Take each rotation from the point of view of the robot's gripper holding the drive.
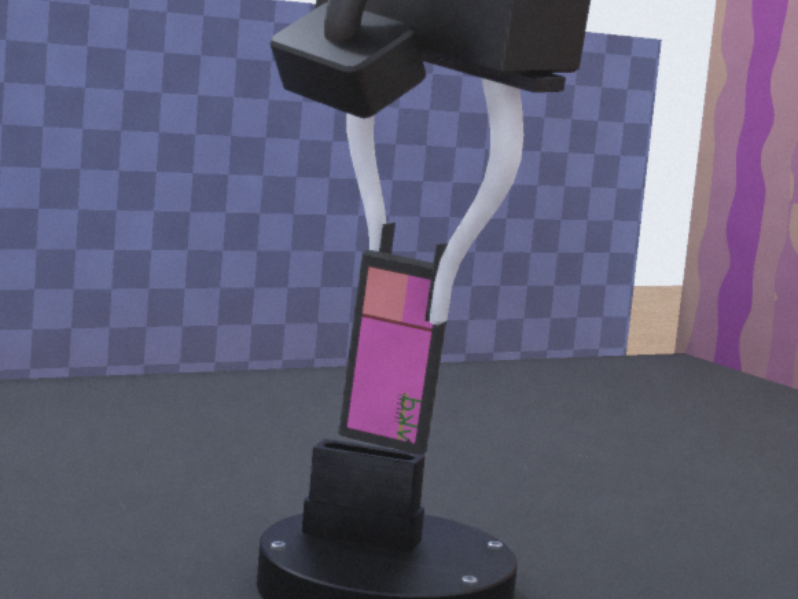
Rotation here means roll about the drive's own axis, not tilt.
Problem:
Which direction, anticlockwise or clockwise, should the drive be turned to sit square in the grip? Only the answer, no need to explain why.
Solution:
Clockwise
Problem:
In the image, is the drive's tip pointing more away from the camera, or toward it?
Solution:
Away
